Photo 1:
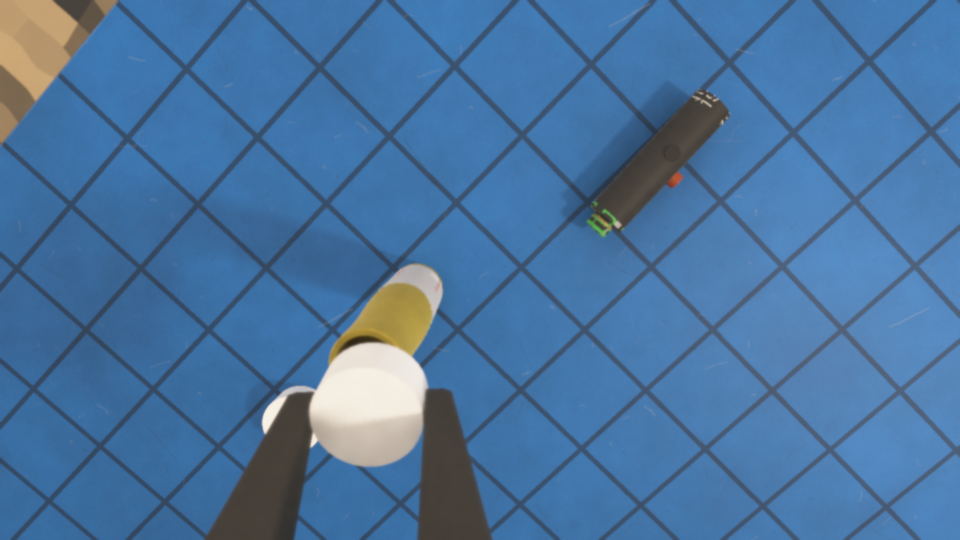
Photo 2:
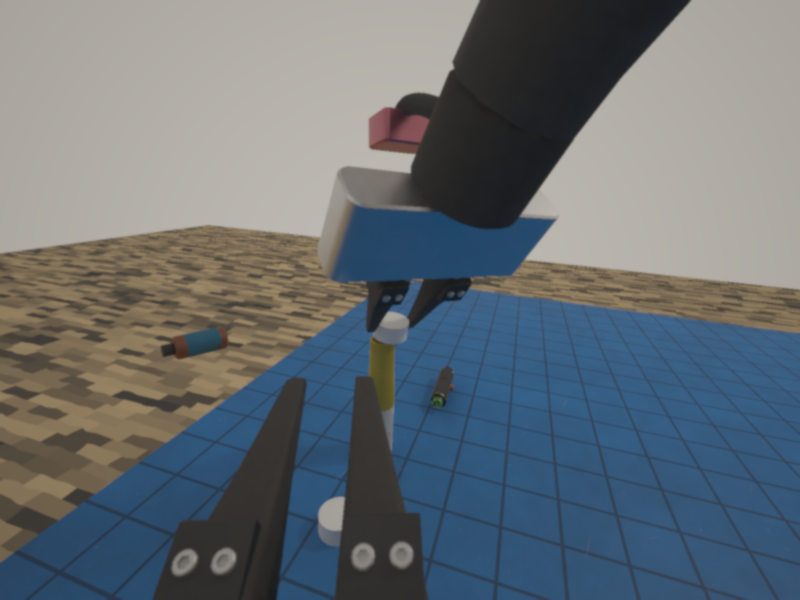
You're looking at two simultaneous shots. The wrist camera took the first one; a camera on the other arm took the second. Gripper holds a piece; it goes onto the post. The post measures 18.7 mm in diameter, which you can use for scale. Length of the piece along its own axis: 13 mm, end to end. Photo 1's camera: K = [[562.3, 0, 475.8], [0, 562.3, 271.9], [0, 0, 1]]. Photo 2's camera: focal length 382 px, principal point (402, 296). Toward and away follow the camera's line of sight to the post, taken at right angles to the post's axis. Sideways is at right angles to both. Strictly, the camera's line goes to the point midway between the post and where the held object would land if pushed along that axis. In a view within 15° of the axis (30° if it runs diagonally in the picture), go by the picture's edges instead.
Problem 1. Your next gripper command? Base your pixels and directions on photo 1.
Tilt the piece's tail end 5° to the left and 7° nearer to the camera, pivoting on its leading end. Move the piece 5.2 mm to the left and 1.9 mm nearer to the camera. Then guide it straight on.
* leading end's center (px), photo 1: (376, 389)
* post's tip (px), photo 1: (365, 365)
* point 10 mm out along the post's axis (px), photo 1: (356, 379)
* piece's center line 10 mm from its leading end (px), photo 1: (368, 412)
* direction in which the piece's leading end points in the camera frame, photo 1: [0.01, -0.31, 0.95]
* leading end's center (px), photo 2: (389, 335)
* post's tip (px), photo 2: (382, 339)
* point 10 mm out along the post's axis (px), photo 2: (383, 326)
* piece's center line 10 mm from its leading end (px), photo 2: (391, 323)
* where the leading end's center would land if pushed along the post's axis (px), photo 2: (389, 341)
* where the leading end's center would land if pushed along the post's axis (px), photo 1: (380, 382)
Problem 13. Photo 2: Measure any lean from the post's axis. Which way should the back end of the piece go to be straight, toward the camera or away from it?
Away from the camera, by 8°.
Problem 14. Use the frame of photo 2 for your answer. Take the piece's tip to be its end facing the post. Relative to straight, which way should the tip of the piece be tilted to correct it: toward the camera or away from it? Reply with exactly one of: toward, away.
toward
